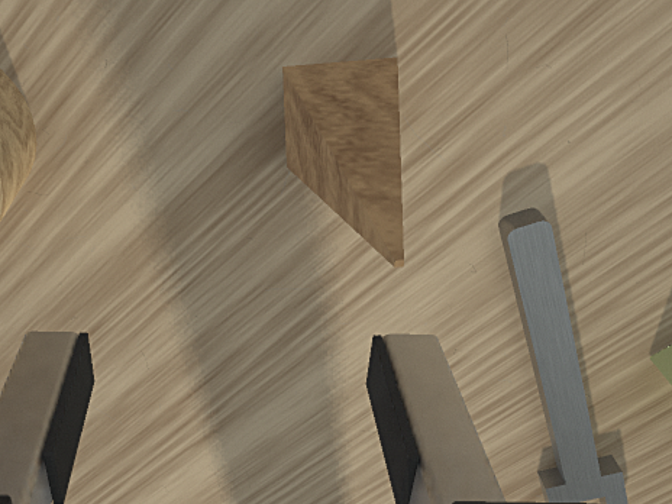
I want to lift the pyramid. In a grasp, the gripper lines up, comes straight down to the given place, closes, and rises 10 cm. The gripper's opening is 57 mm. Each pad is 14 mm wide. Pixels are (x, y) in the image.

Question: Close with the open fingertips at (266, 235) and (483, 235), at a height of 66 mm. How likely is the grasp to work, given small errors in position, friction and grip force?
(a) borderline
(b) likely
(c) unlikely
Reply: b
